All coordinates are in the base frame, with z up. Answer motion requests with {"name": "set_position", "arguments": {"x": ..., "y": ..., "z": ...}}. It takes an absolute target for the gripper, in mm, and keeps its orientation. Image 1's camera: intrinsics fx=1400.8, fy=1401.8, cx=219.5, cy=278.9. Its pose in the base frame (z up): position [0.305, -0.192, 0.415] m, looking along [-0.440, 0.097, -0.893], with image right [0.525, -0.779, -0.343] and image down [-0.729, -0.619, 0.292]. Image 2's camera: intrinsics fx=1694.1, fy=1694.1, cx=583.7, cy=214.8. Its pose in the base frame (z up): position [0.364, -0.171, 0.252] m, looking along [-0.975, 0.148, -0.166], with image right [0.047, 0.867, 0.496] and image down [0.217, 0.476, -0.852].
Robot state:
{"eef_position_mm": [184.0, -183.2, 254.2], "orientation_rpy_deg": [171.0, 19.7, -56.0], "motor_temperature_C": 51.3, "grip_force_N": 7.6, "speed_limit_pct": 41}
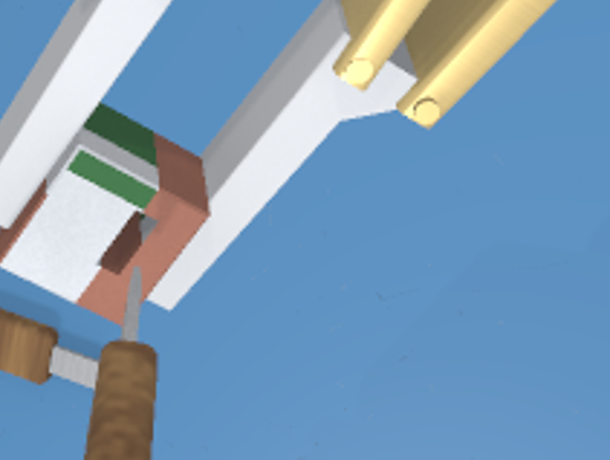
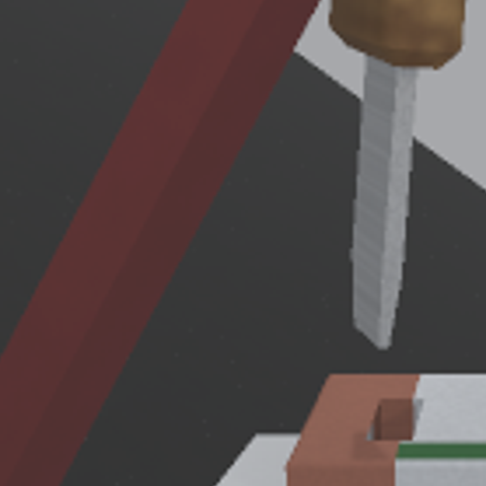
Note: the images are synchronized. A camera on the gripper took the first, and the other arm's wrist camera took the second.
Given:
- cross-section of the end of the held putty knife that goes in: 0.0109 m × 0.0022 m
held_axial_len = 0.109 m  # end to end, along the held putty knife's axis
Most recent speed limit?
41%

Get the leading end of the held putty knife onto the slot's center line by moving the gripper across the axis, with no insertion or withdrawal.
{"name": "set_position", "arguments": {"x": 186.9, "y": -180.9, "z": 255.5}}

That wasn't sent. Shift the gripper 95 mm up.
{"name": "set_position", "arguments": {"x": 184.0, "y": -183.2, "z": 349.2}}
